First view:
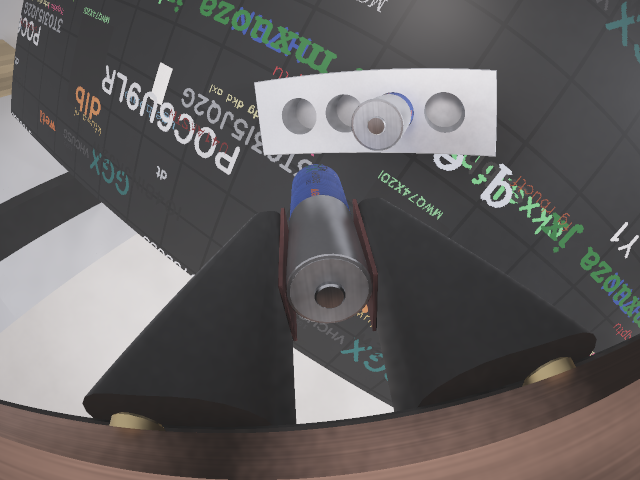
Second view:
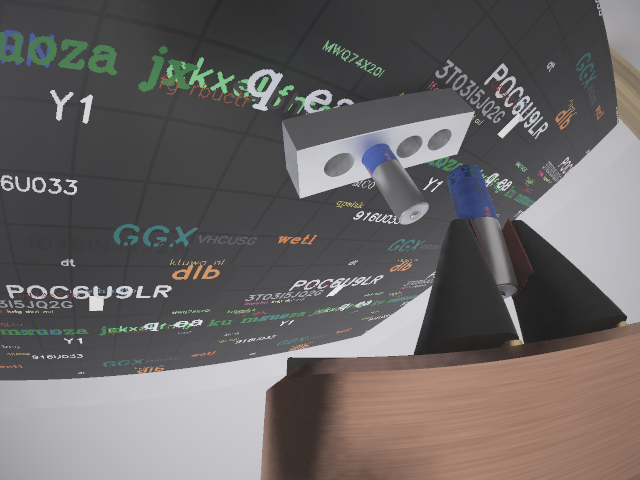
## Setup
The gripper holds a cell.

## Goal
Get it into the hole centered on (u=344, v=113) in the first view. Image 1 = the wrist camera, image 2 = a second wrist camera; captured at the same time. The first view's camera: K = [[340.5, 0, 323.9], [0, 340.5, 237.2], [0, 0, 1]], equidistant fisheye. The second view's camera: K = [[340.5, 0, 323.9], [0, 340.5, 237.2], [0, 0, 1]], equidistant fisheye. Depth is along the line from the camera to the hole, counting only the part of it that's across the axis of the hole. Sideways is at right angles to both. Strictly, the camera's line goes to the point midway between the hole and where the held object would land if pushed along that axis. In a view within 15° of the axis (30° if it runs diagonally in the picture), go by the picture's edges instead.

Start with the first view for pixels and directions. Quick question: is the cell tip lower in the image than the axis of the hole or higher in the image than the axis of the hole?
lower
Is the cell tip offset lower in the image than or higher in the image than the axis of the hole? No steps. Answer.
lower
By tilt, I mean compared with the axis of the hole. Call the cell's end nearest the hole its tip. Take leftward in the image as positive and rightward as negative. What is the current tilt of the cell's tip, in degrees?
22°
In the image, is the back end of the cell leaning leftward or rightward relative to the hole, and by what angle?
Rightward, 22°
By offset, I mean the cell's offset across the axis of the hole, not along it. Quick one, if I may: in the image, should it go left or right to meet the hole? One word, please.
left
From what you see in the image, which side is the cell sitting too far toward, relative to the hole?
The right
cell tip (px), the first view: [316, 187]
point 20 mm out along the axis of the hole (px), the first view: [328, 120]
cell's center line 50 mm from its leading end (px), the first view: [329, 292]
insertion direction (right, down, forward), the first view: [0.31, -0.44, 0.84]
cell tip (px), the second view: [463, 176]
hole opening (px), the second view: [409, 147]
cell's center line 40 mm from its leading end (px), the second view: [490, 266]
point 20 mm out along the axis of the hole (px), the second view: [431, 176]
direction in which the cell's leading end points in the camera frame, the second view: [0.00, -0.83, 0.55]
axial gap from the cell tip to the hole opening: 35.7 mm
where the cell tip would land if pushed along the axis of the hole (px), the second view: [417, 119]
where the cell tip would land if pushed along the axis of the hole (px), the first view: [347, 158]
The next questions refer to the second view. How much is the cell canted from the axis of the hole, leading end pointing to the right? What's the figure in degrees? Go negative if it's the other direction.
15
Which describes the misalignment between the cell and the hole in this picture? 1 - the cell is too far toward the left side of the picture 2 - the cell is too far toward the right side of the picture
2
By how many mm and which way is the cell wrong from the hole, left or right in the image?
11.2 mm right
